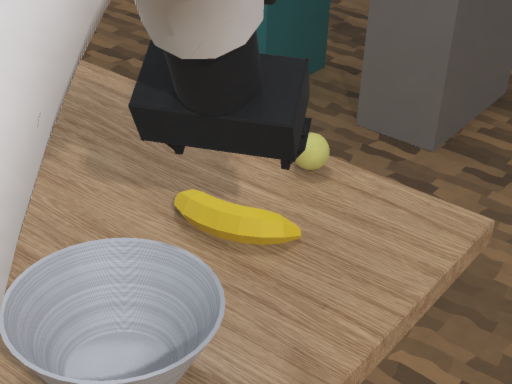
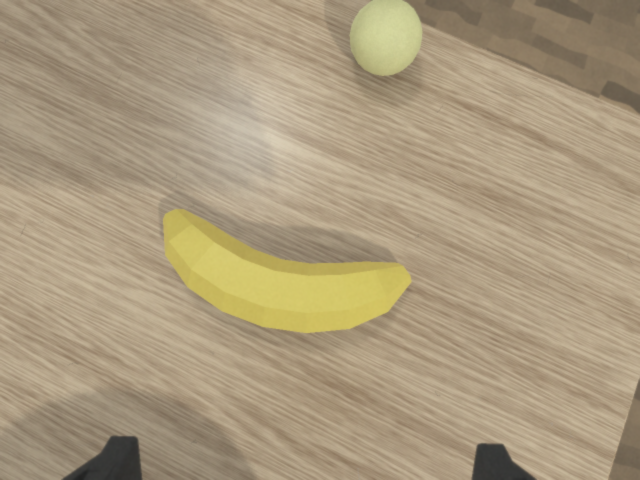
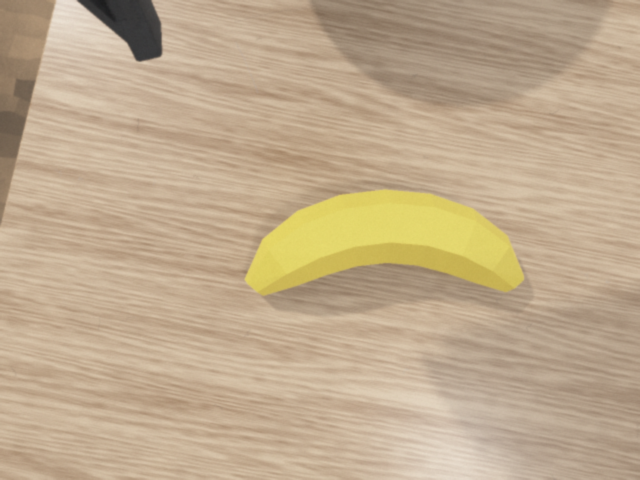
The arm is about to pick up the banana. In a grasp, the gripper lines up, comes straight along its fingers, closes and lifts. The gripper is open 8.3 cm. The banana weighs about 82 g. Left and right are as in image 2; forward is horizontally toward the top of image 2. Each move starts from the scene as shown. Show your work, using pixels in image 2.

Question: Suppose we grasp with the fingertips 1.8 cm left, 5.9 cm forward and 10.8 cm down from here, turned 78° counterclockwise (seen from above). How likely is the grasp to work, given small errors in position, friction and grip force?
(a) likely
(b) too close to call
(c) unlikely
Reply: Open fingertips: (252, 366) and (294, 209)
Their height above the table: 1.4 cm
Way in: clear.
The fingers overlap it by 2.3 cm from their tips.
Width at the pads: 3.5 cm
Once gripped, the pads press on it head-on.
Weight: about 82 g
Center of mass: (275, 280)
The pads can hold that.
Answer: a

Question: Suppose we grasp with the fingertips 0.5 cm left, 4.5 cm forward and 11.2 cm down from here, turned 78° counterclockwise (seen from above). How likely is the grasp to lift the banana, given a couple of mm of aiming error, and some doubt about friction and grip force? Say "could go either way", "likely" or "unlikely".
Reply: Open fingertips: (279, 396) and (318, 237)
Their height above the table: 1.0 cm
Way in: clear.
The fingers overlap it by 2.6 cm from their tips.
Width at the pads: 3.5 cm
Once gripped, the pads press on it head-on.
Weight: about 82 g
Center of mass: (275, 280)
The pads can hold that.
Answer: likely
